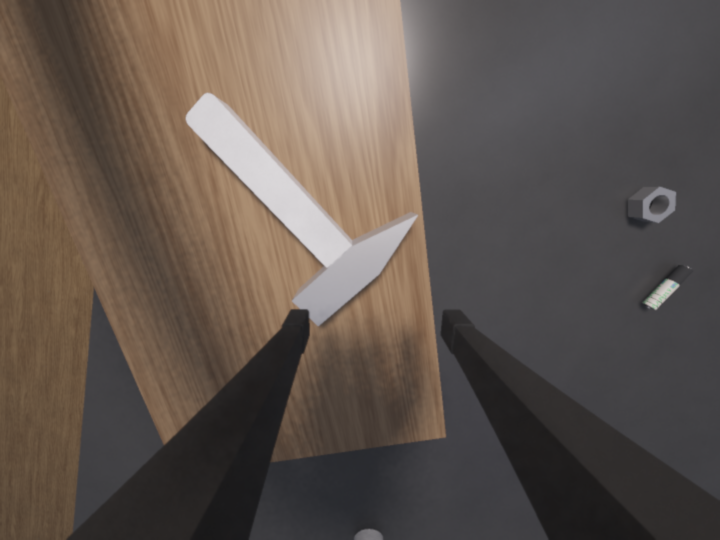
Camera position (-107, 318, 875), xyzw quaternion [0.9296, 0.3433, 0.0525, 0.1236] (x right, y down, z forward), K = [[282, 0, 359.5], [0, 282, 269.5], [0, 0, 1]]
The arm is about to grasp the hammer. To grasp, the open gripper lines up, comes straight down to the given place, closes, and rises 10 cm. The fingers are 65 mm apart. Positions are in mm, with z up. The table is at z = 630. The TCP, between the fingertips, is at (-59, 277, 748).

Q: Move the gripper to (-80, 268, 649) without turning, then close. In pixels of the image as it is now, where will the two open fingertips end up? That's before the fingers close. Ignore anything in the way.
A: (302, 260) and (380, 261)

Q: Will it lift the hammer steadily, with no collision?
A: No

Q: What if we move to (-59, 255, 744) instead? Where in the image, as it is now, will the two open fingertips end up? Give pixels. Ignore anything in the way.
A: (285, 347) and (410, 347)

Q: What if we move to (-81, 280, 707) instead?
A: (295, 268) and (400, 269)
